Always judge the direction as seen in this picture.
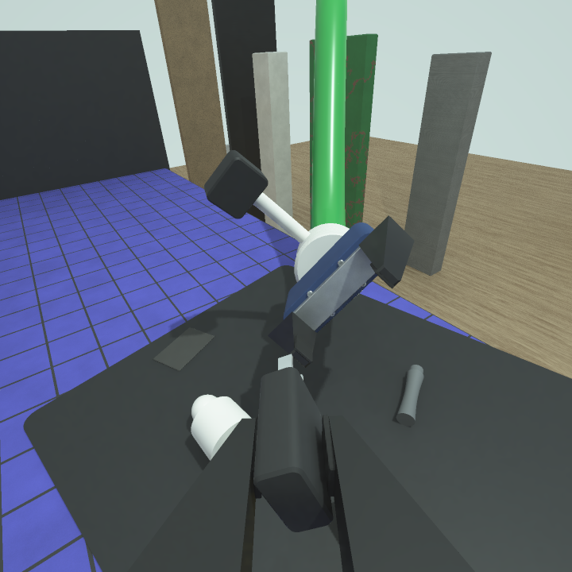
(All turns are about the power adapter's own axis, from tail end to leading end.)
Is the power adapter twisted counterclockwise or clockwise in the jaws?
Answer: Counterclockwise

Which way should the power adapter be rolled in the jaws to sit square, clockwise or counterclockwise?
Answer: Clockwise
